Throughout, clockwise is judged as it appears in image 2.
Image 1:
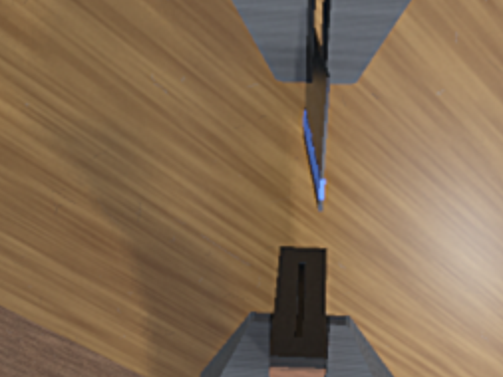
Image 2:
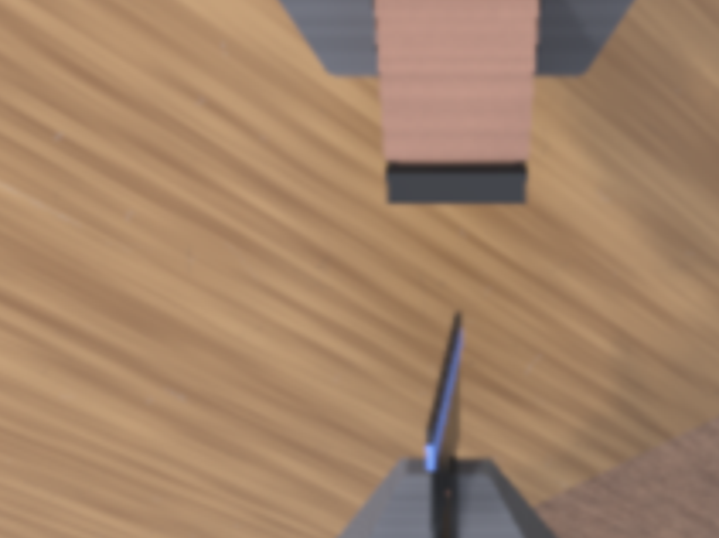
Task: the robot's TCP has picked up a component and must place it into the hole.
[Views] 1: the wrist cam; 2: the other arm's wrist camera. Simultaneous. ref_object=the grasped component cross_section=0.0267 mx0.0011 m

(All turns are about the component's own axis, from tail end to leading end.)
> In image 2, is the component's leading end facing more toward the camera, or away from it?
toward
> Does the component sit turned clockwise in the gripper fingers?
yes
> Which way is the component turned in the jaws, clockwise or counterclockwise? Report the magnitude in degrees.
10 deg clockwise
